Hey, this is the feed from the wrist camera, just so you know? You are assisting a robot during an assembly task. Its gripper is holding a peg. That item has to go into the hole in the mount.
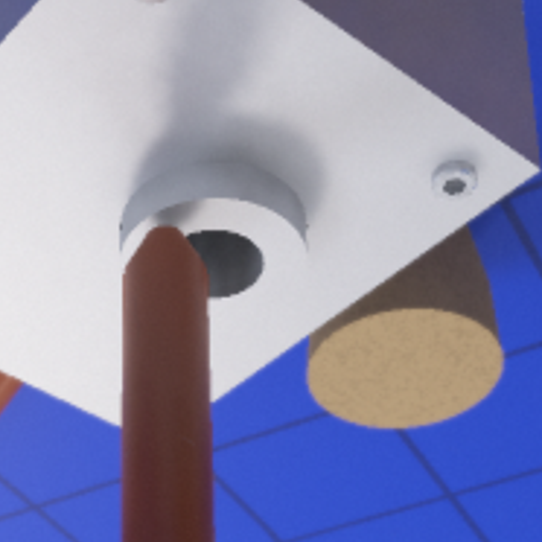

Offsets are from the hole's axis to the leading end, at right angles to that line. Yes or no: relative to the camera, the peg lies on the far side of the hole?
No
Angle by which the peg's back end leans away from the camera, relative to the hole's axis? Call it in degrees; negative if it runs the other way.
-6
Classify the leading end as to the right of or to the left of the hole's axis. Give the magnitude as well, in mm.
left, 4.5 mm
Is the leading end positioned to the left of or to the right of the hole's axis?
left
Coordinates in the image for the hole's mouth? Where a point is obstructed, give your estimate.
(213, 265)
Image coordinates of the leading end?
(164, 241)
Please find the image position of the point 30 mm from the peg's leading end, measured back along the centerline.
(167, 499)
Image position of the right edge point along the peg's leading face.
(186, 241)
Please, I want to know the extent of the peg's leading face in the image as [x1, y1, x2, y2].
[143, 225, 186, 258]
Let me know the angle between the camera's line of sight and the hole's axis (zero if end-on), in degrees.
50°
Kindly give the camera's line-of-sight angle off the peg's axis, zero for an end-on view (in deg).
42°
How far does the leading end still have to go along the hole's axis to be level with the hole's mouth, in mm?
1.5 mm
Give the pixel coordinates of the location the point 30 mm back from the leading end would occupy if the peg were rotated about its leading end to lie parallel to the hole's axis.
(161, 522)
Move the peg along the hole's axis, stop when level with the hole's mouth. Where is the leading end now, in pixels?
(165, 229)
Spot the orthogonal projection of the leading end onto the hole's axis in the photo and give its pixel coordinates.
(213, 277)
